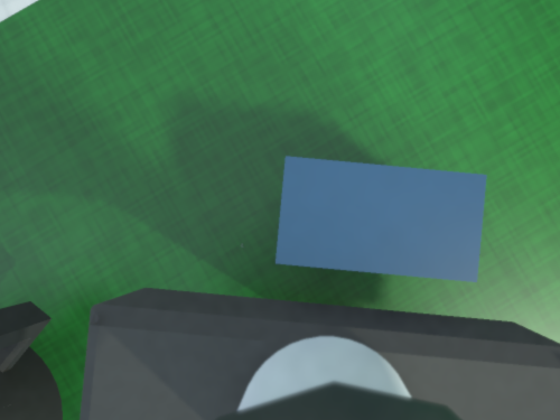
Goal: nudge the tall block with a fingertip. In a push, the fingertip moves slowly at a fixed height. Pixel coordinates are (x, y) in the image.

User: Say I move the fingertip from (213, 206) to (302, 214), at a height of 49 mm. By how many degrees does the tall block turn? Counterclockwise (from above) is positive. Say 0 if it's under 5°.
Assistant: 0
